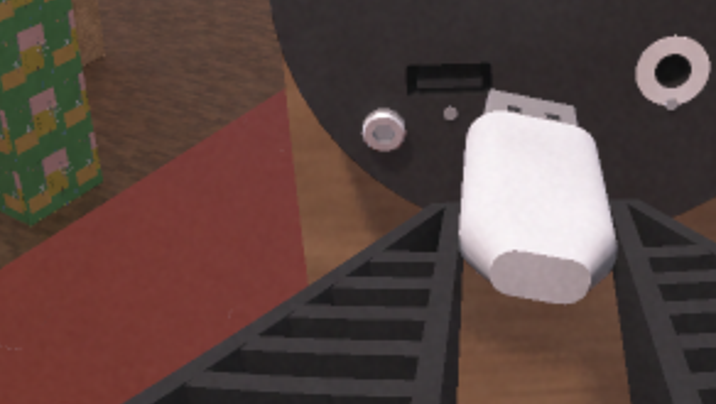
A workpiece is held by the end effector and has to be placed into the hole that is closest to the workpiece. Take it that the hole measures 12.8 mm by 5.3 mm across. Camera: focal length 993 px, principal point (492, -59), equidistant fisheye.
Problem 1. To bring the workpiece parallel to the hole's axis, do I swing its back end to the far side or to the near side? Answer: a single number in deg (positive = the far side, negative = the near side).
4

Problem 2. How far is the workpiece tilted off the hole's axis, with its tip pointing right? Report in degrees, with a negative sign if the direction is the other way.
3

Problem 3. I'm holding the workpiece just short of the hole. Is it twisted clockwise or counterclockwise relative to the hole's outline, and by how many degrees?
Clockwise, 14 degrees.

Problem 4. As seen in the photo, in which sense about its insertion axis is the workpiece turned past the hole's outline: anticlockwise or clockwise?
clockwise

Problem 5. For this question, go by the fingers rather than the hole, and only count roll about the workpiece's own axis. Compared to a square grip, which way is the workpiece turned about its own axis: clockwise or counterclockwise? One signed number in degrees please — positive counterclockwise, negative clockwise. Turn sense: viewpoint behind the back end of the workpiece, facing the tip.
-14

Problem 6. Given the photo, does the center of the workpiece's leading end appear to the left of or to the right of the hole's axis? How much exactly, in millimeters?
Right, 10.8 mm

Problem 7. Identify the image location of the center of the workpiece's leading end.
(528, 111)

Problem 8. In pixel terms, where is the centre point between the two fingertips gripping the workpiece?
(535, 217)

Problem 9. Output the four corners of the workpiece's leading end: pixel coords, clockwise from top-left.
(489, 88), (574, 105), (566, 134), (482, 117)

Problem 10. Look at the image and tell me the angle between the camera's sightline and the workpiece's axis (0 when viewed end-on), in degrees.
23°

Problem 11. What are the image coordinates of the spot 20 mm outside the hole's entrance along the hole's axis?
(450, 143)

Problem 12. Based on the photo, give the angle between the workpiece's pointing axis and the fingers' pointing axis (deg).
0°

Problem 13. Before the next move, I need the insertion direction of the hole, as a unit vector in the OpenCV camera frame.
[-0.05, -0.28, 0.96]

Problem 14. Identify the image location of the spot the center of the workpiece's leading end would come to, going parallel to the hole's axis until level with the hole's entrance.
(522, 77)

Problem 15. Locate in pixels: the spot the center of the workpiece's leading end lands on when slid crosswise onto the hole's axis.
(450, 115)
